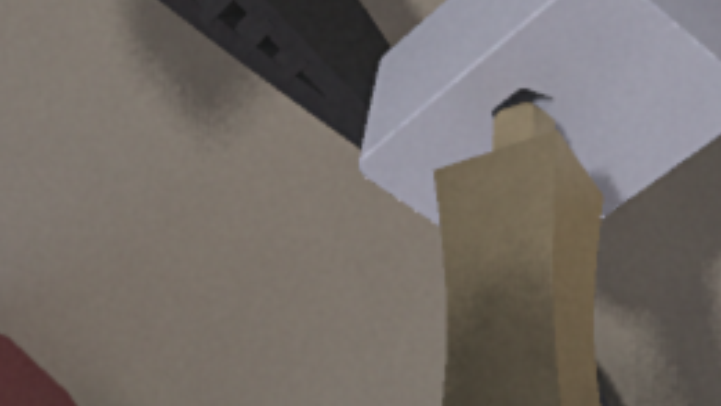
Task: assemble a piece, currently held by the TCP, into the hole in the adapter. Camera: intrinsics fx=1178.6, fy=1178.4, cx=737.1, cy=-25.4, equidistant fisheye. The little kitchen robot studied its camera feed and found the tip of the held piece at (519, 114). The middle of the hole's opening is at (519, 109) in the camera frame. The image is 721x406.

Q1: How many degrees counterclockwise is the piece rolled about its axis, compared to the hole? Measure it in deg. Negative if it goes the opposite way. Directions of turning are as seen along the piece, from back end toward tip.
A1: -21
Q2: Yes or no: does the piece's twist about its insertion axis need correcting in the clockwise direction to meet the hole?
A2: No
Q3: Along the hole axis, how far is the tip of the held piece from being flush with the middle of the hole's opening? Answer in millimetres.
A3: 0.7 mm
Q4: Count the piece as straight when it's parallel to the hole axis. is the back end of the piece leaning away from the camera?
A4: yes
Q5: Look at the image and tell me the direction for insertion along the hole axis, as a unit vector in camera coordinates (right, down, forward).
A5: [-0.10, -0.56, 0.82]
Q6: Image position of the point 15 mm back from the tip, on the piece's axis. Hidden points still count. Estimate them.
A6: (519, 244)
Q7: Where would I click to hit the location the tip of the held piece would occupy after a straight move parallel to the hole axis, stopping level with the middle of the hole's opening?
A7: (519, 110)
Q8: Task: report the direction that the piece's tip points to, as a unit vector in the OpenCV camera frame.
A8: [-0.13, -0.64, 0.76]
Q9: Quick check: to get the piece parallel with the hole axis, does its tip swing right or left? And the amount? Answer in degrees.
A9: 2° right
